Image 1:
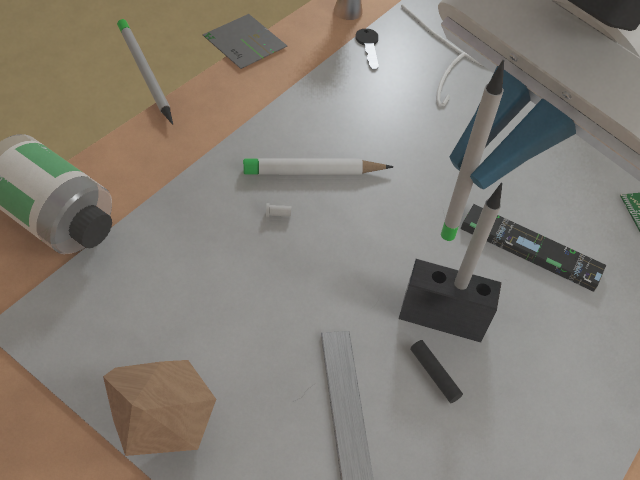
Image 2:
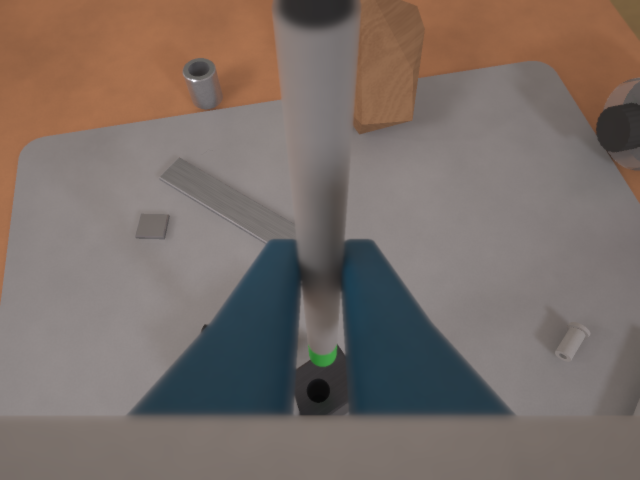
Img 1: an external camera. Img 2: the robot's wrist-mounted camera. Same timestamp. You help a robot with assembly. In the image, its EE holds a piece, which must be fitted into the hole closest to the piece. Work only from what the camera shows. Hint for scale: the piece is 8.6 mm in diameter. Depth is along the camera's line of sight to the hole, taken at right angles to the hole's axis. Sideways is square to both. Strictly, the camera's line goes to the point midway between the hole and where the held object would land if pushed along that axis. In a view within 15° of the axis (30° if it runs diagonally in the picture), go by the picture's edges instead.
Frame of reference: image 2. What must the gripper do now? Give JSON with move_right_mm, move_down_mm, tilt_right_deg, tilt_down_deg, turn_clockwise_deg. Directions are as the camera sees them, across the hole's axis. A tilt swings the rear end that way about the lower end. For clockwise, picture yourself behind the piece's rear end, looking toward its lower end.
{"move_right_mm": -1.7, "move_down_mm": 3.7, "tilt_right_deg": 0, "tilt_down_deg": 3, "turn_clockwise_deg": 0}
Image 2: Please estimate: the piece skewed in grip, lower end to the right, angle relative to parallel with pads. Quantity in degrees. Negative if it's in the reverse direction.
0
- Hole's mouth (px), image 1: (439, 277)
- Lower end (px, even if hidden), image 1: (447, 235)
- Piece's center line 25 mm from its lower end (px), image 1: (456, 209)
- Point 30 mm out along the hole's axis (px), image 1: (449, 248)
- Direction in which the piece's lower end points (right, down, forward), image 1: [-0.05, 0.58, 0.82]
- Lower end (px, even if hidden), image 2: (322, 353)
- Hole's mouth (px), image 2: (318, 390)
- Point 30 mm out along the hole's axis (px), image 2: (317, 374)
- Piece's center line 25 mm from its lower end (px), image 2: (322, 326)
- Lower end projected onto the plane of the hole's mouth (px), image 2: (322, 380)
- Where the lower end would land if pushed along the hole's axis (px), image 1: (433, 278)
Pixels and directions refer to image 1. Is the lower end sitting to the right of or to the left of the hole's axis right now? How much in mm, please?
3 mm left
